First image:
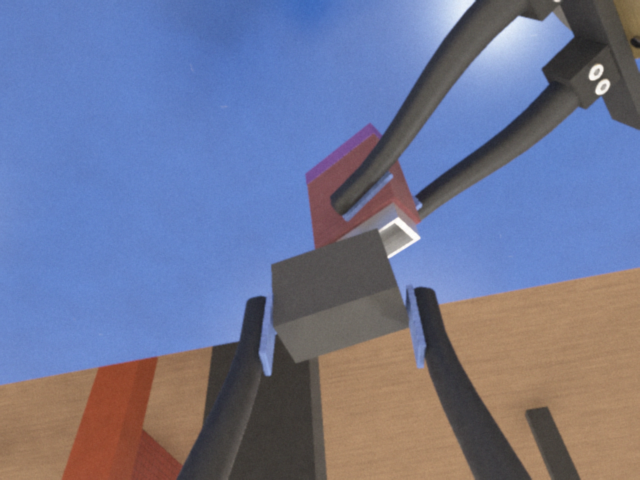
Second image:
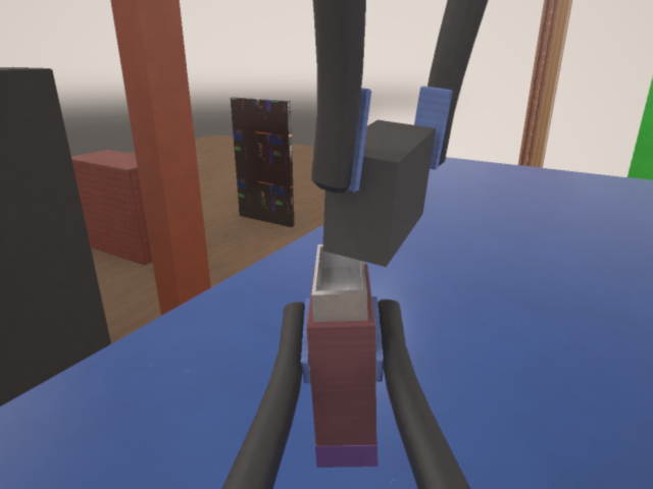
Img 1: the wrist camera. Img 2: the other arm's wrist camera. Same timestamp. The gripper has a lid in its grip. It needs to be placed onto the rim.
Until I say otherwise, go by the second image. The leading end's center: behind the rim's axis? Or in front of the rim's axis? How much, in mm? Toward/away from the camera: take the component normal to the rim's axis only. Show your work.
The second image: leading end at (377,231), rim at (339,265)
The first image: leading end at (332,265), rim at (371,252)
Let g be the gap along the axis, d the offset away from the second image's camera, and s the offset to the right in the second image
s ≈ 11.6 mm
In the second image it looks 10.2 mm out along the axis: 0.9 g + 0.43 d - 0.02 s = 10.2
In the first image it looks -14.7 mm across the axis (right is positive): -0.9 d - 0.45 s = -14.7
Solving: g = 6.6 mm, d = 10.5 mm
Final answer: 10.5 mm behind
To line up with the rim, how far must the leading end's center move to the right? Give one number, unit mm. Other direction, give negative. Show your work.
Leading end at (377,231), rim at (339,265)
Gap along the axis ≈ 6.5 mm
Pushed straight on, it lands at (377,250)
Its miss has a component of 38.0 px to the right
Scale that way ≈ 3.26 px/mm
Offset = 38.0 / 3.26 = 11.7 mm
Final answer: -11.7
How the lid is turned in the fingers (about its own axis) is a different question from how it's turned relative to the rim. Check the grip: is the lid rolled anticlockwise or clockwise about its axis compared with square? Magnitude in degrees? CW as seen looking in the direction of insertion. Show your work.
Across its leading end, its midline runs from (348,224) to (406,238)
Square in the fingers, that would run from (352,222) to (403,241)
So it's rolled about 14° anticlockwise
Final answer: 14 degrees anticlockwise
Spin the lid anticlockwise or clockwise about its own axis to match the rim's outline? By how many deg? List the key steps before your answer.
Across its leading end, its midline runs from (348,224) to (406,238)
Matched to the rim, that would run from (346,230) to (407,233)
So it's rolled about 23° clockwise
Final answer: 23 degrees anticlockwise
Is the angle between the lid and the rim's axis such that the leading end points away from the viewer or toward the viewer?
Away
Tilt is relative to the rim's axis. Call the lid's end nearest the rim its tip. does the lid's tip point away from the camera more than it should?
yes
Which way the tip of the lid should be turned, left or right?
It should be turned to the right.
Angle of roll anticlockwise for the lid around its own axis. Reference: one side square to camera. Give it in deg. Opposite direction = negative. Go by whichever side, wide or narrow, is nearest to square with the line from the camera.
-17
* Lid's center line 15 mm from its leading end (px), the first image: (337,294)
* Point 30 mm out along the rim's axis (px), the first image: (387,318)
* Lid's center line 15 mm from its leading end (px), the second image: (381,186)
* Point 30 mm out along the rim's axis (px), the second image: (335,166)
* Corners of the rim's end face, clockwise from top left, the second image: (317,244), (361,242), (367,293), (311,295)
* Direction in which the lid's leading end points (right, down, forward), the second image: [-0.04, 0.88, 0.47]
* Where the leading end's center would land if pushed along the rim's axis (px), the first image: (330,251)
